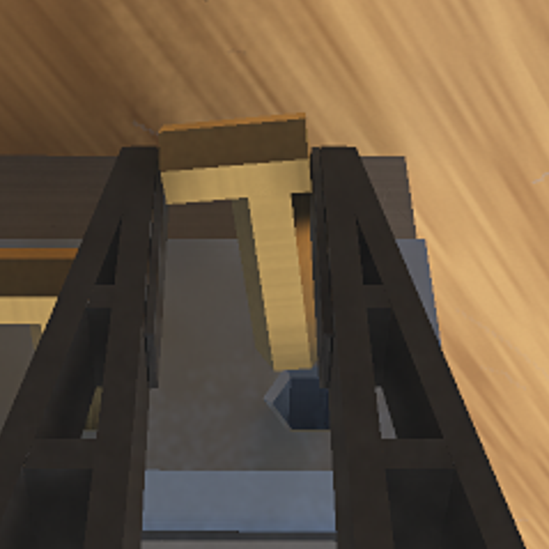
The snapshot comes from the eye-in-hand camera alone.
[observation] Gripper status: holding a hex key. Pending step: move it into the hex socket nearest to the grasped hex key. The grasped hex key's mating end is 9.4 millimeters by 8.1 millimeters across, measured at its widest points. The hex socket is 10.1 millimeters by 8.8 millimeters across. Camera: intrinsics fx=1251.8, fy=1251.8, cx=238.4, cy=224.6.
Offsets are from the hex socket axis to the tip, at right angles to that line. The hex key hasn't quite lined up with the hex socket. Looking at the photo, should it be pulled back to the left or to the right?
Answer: It should be pulled back to the right.
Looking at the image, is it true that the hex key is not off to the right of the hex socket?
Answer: Yes
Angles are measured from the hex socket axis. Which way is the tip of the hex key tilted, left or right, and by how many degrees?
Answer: Right, 7 degrees
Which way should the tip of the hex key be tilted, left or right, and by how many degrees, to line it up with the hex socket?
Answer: Left, 7 degrees
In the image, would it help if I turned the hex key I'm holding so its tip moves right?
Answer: No
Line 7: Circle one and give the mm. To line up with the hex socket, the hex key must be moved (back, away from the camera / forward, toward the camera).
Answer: Forward, toward the camera, 2 mm
